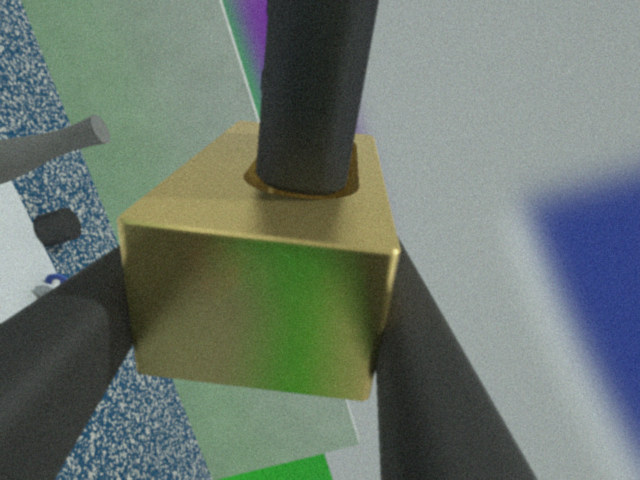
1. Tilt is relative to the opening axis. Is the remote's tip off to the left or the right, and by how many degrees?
The left, 3°
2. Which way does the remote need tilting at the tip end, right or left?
Right
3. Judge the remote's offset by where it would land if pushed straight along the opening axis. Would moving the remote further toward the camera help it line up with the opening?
No
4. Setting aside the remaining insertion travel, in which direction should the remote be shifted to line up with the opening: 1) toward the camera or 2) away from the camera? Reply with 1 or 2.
2
